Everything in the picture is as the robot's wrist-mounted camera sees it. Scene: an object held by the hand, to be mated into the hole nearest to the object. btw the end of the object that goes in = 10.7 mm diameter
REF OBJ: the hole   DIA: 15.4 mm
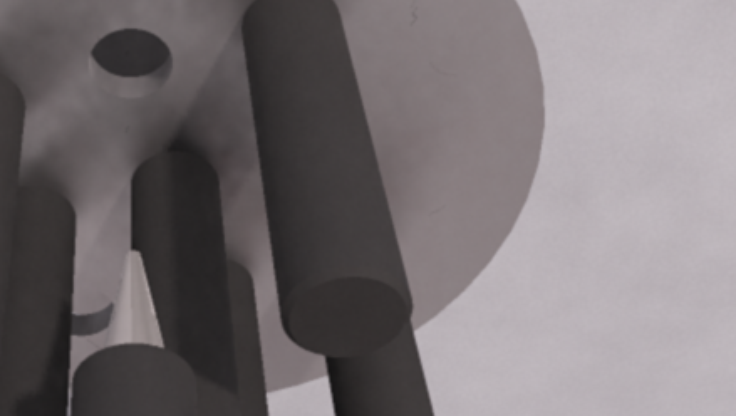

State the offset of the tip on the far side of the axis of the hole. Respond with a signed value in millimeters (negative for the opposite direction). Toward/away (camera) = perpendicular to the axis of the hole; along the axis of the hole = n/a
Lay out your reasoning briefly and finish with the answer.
Tip at (133, 255), hole at (130, 63)
Gap along the axis ≈ 44.0 mm
Pushed straight in, it lands at (131, 90)
Its miss has a component of 26.3 px away from the camera
Scale that way ≈ 4.45 px/mm
Offset = 26.3 / 4.45 = 5.9 mm
So: 5.9
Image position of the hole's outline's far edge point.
(131, 97)
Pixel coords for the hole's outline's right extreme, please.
(172, 63)
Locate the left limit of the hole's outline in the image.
(88, 64)
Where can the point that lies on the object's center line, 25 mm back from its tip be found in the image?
(133, 378)
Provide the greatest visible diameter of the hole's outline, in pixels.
84 px
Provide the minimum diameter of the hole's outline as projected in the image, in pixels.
69 px
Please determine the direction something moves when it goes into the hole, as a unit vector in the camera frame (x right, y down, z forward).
[0.00, -0.65, 0.76]
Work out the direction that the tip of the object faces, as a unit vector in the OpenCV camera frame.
[0.00, -0.65, 0.76]
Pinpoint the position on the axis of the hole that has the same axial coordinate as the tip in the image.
(132, 227)
